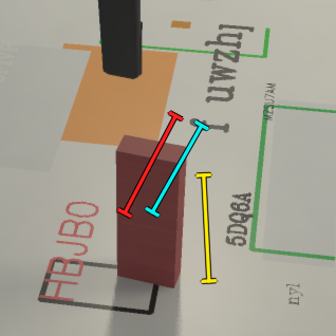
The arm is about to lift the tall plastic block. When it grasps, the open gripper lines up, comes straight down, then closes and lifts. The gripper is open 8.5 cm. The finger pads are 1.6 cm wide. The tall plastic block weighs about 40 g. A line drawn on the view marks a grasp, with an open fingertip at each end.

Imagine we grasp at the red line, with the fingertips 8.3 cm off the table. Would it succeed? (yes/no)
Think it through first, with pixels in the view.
Open fingertips: (124, 213) and (175, 115)
Way in: clear.
The fingers overlap it by 0.8 cm from their tips.
Width at the pads: 1.4 cm
Once gripped, the pads press on it head-on.
Weight: about 40 g
Center of mass: (150, 214), 0.0 cm horizontally from the middle of where it's gripped
The pads can hold that.
Answer: yes
